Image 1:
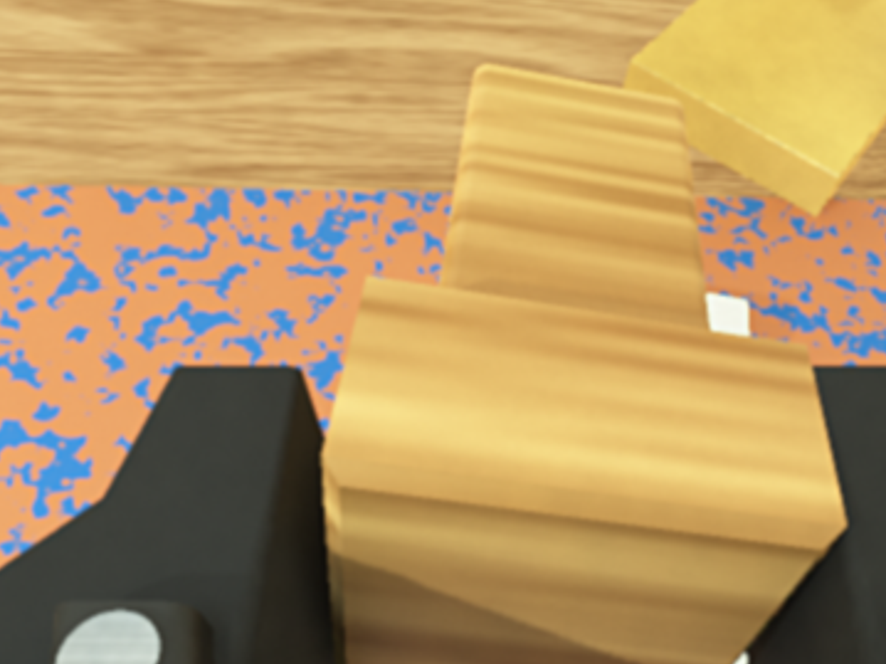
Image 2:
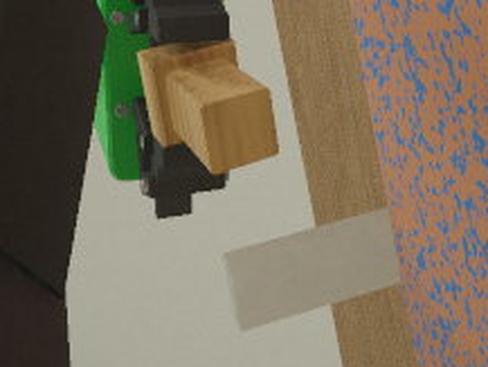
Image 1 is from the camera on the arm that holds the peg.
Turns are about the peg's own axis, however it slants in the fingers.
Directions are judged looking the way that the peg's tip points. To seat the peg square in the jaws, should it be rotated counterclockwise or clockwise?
counterclockwise
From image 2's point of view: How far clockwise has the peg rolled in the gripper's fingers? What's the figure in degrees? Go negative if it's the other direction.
-9
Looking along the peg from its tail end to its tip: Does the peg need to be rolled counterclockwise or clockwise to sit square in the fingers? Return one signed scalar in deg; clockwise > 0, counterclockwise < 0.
-9
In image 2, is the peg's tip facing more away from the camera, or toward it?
toward
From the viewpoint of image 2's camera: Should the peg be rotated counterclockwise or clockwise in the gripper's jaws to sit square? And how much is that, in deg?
clockwise, 9°
